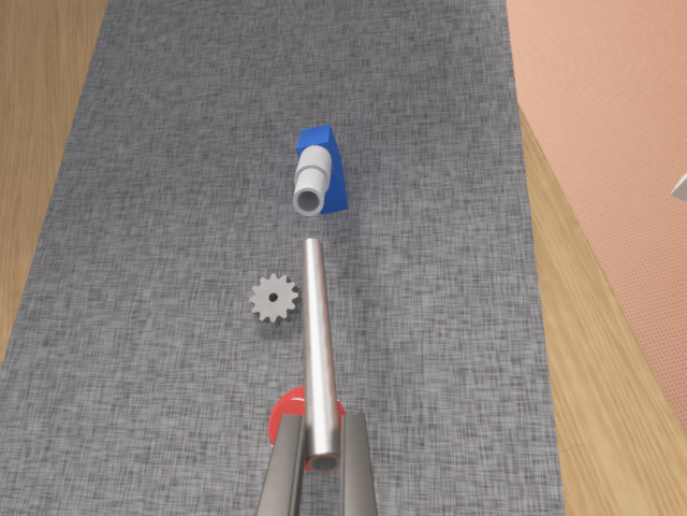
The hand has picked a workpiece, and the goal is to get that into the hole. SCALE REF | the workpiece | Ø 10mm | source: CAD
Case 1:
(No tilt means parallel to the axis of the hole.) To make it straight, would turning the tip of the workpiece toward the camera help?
No
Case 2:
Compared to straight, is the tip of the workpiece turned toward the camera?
Yes
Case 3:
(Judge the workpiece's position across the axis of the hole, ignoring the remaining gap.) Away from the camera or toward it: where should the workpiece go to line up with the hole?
Toward it
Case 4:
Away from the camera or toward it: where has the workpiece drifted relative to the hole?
Away from it
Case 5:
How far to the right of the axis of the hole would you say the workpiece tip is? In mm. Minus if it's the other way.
5.2
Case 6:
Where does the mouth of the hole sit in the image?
[308, 201]
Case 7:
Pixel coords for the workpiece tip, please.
[311, 247]
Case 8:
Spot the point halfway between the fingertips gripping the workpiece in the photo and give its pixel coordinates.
[323, 429]
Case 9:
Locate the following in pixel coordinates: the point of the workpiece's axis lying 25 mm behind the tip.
[314, 284]
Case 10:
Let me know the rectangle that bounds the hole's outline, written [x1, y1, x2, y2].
[297, 191, 319, 212]
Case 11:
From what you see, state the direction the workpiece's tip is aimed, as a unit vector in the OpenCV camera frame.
[-0.10, -0.59, 0.80]
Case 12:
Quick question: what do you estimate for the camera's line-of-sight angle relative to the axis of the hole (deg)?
24°
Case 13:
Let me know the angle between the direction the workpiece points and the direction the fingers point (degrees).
14°
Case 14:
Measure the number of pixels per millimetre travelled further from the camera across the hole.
1.8
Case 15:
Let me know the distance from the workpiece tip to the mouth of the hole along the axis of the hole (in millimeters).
36.4 mm
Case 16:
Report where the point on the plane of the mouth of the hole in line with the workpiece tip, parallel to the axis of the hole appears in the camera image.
[316, 212]
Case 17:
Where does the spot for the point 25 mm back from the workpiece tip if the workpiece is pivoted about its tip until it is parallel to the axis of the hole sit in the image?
[307, 278]
